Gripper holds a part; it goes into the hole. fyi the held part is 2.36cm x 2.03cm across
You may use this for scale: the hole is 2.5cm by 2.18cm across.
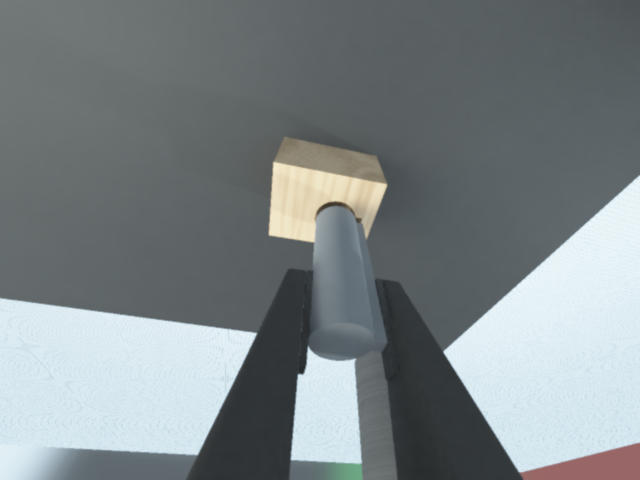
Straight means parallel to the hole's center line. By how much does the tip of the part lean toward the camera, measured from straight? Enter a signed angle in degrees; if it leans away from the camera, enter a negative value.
-2°
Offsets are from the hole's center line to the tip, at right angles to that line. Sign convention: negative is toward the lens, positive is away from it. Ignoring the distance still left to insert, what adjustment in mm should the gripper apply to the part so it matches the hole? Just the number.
2.2
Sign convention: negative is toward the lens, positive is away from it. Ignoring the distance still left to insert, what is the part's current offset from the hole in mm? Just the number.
-2.2
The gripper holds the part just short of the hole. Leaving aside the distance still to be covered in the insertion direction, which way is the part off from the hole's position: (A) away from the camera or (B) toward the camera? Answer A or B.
B
